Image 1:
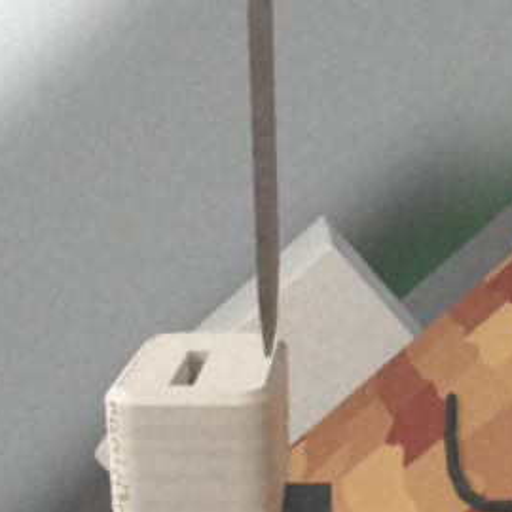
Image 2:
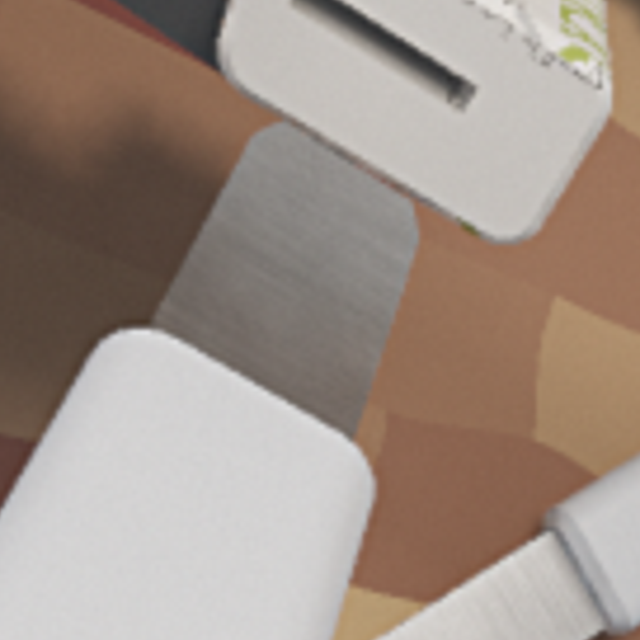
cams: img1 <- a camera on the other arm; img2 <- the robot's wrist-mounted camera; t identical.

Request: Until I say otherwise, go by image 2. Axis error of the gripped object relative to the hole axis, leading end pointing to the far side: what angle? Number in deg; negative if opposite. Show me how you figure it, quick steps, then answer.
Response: If it were straight, the gripped object would be seen about 22° from end-on
It's seen about 21° from end-on
Its back end leans 22 - 21 = 1° to the near side, so its leading end points to the far side
Final answer: +1
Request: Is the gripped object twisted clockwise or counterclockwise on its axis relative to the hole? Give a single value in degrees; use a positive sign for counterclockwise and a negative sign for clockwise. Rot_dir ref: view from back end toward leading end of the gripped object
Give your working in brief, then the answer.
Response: Across its leading end, its midline runs from (281, 124) to (410, 205)
Matched to the hole, that would run from (281, 123) to (409, 206)
So it's rolled about 1° counterclockwise
Final answer: +1
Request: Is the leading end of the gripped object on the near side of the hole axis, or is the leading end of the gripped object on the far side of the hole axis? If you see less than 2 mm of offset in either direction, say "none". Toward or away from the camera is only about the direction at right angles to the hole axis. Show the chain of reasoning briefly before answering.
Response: Image 2: leading end at (346, 165), hole at (384, 46)
Image 1: leading end at (271, 339), hole at (190, 367)
Let g be the gap along the axis, d the offset away from image 2's camera, and s the offset to the right in image 2
s ≈ -2.0 mm
In image 2 it looks 10.5 mm out along the axis: 0.33 g + 0.95 d + 0.01 s = 10.5
In image 1 it looks 3.2 mm out along the axis: 0.97 g + 0.05 d + 0.24 s = 3.2
Solving: g = 3.3 mm, d = 9.9 mm
Final answer: far side
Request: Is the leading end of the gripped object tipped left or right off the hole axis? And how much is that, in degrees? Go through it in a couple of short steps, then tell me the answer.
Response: Leading end at (346, 165)
50 mm back along its center line: (249, 391)
If it were straight, that would be at (311, 424)
The difference has a component of 65.1 px left
At about 13.73 px/mm, that's 65.1 / 13.73 = 4.7 mm
Its back end leans asin(4.7 / 50) = 5° that way, so its leading end points right
Final answer: 5° right
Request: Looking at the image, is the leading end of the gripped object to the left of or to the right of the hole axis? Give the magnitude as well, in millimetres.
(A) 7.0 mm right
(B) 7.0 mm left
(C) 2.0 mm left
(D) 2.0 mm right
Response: C
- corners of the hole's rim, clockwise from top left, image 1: (188, 350), (211, 350), (193, 386), (167, 386)
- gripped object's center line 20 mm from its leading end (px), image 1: (266, 181)
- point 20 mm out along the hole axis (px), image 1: (183, 207)
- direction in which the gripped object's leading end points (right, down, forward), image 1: [0.00, 0.91, 0.41]
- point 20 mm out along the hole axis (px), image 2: (374, 130)
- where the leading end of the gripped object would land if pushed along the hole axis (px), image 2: (348, 151)
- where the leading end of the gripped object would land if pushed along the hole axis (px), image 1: (271, 364)
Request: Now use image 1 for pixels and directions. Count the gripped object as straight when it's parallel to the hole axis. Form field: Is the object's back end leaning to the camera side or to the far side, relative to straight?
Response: The back end leans 6° to the camera side.
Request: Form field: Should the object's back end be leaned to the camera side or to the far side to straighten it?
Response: The back end should be leaned 6° to the far side.
